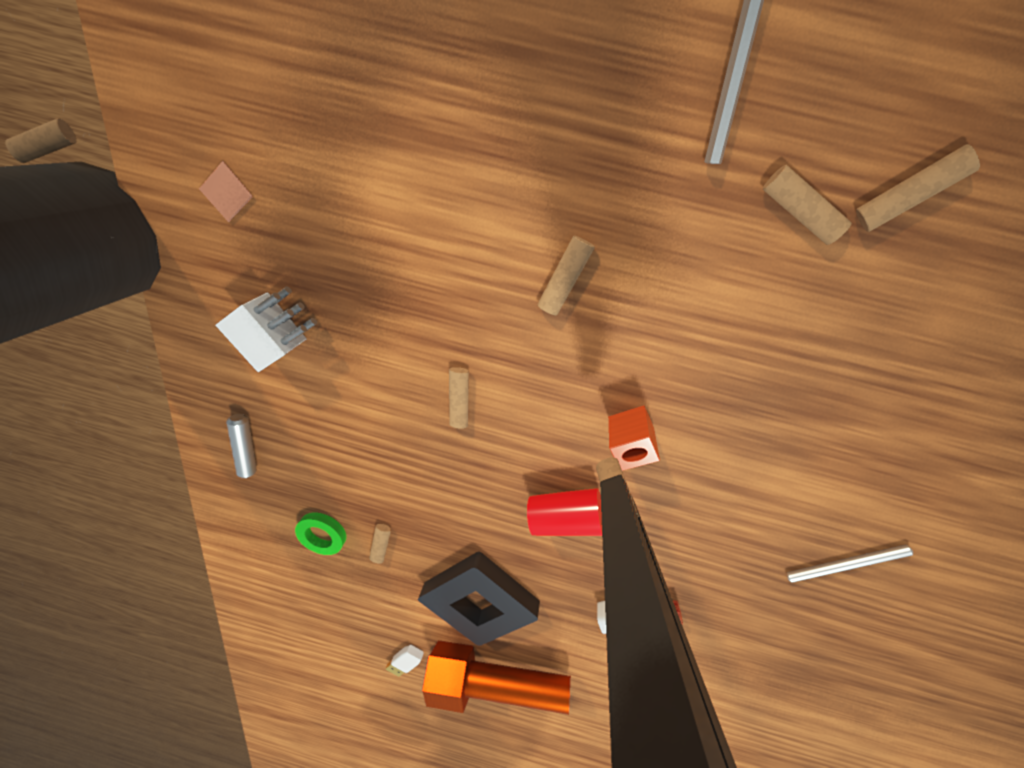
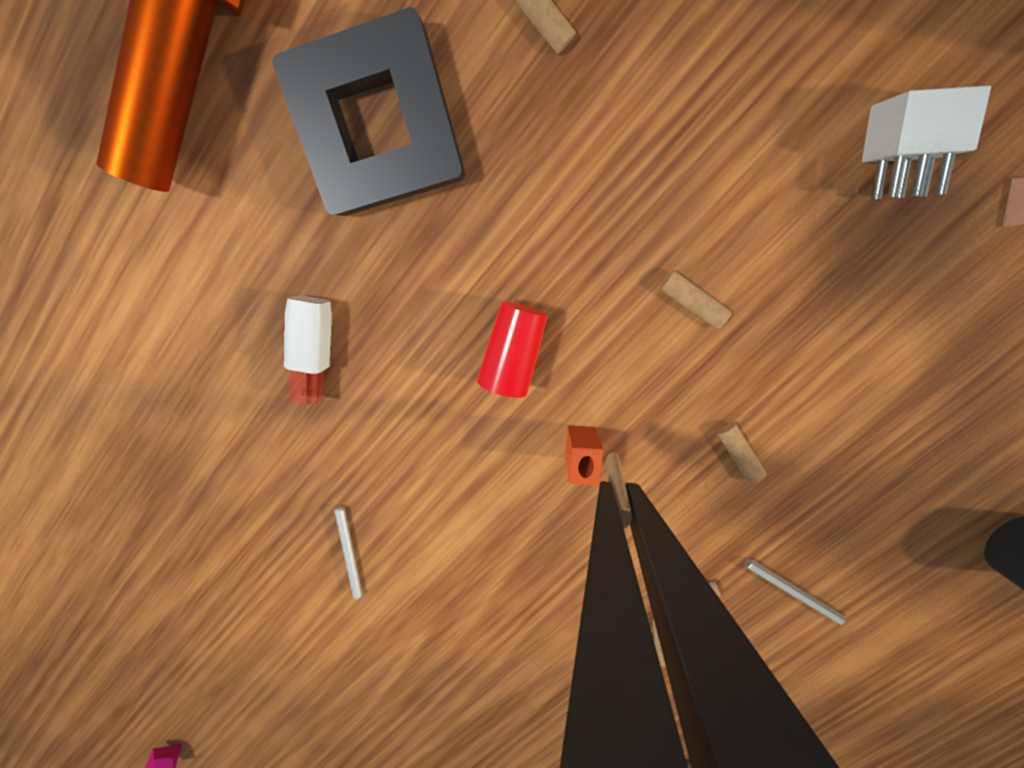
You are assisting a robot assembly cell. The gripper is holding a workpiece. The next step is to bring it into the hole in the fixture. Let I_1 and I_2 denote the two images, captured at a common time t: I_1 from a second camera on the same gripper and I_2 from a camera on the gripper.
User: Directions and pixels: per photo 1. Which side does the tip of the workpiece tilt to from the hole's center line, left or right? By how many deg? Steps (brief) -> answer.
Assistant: Tip at (606, 463)
10 mm back along its center line: (612, 480)
If it were straight, that would be at (607, 481)
The difference has a component of 5.1 px right
At about 2.86 px/mm, that's 5.1 / 2.86 = 1.8 mm
Its rear end leans asin(1.8 / 10) = 10° that way, so its tip points left
Answer: 10 deg left
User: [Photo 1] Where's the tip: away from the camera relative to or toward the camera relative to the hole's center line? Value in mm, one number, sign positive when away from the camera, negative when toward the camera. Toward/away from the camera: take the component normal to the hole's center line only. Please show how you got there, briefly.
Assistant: Photo 1: tip at (606, 463), hole at (634, 454)
Photo 2: tip at (612, 461), hole at (586, 467)
Let g be the gap along the axis, d the offset away from photo 1's camera, and s the offset to the right in photo 1
s ≈ -10.6 mm
In photo 1 it looks 2.6 mm out along the axis: 0.61 g + 0.79 d + 0.04 s = 2.6
In photo 2 it looks 0.0 mm out along the axis: 0.48 g - 0.5 d + 0.72 s = 0.0
Solving: g = 11.0 mm, d = -4.7 mm
Answer: -4.7
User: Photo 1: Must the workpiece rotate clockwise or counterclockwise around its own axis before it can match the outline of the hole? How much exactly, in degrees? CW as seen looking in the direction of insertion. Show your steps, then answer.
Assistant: Across its tip, its midline runs from (596, 467) to (617, 459)
Matched to the hole, that would run from (596, 468) to (617, 459)
So it's rolled about 0°
Answer: 0 deg
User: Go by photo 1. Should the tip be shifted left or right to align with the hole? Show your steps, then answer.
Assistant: Tip at (606, 463), hole at (634, 454)
Gap along the axis ≈ 10.9 mm
Pushed straight in, it lands at (606, 446)
Its miss has a component of 27.6 px left
Scale that way ≈ 2.59 px/mm
Offset = 27.6 / 2.59 = 10.7 mm
Answer: right
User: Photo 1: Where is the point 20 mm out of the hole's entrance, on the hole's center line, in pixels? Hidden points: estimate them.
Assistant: (638, 489)
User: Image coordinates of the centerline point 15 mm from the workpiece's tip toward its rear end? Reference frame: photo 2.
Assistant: (617, 488)
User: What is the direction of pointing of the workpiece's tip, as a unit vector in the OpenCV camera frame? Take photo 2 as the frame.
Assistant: [0.07, -0.47, 0.88]
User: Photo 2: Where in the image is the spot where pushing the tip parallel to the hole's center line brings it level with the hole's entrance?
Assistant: (607, 448)
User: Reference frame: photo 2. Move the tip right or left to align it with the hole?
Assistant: left
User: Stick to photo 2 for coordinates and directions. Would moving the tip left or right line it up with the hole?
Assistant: left
